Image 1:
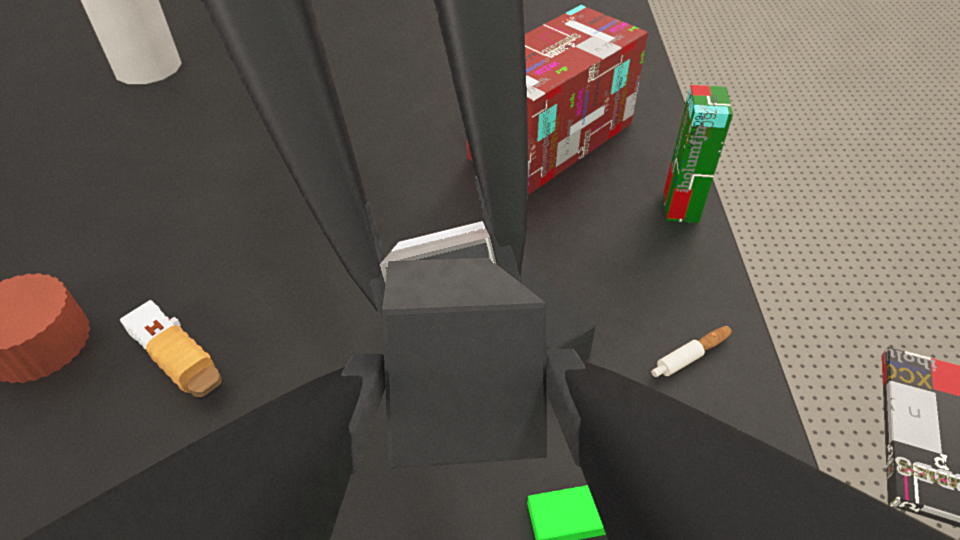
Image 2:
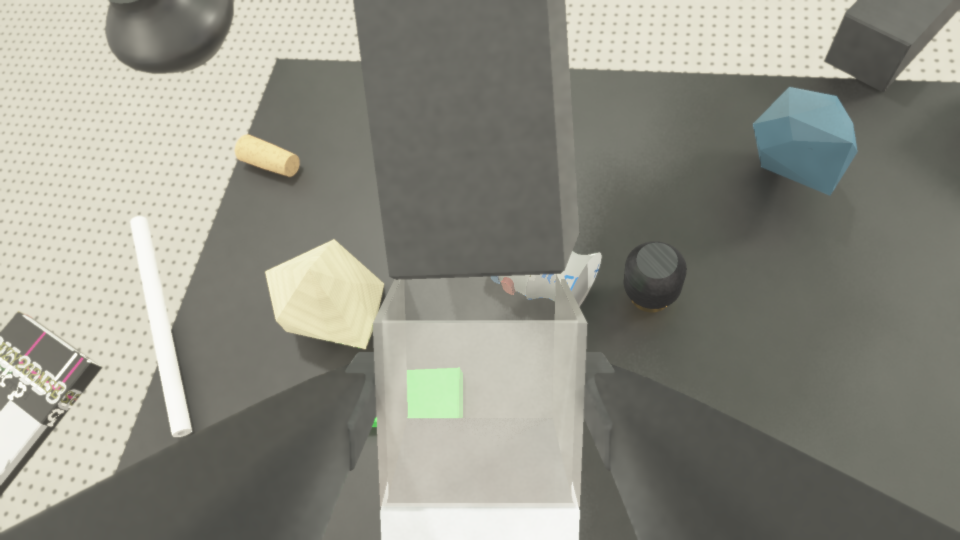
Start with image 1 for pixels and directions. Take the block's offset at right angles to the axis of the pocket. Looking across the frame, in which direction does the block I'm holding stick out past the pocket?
To the left.
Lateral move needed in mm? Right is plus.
2.7 mm
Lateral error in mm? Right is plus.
-2.7 mm
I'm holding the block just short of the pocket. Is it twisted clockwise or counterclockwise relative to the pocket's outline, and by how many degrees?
Clockwise, 13 degrees.
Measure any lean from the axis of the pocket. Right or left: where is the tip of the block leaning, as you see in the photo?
left
